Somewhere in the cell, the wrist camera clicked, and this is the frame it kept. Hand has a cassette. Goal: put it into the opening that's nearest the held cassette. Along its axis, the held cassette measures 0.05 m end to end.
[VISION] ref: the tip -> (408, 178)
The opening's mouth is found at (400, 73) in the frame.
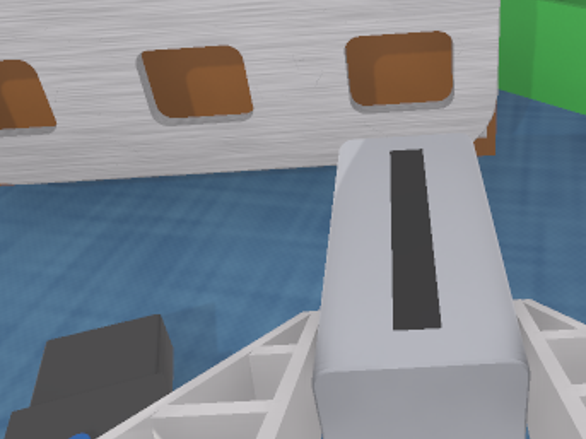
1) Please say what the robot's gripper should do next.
It's lined up and straight, so push it straight in.
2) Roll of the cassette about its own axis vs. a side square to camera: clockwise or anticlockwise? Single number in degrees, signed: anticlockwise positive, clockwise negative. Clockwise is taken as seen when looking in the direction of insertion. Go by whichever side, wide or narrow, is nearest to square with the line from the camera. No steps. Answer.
0
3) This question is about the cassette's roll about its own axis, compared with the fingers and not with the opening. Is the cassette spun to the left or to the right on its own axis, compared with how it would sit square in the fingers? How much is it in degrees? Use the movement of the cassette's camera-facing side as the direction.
0°
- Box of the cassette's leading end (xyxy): [337, 131, 473, 222]
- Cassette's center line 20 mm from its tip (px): (412, 249)
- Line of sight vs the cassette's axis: 34°
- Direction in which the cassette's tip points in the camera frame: [-0.01, -0.53, 0.85]
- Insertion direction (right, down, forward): [-0.01, -0.53, 0.85]
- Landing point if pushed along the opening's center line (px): (401, 75)
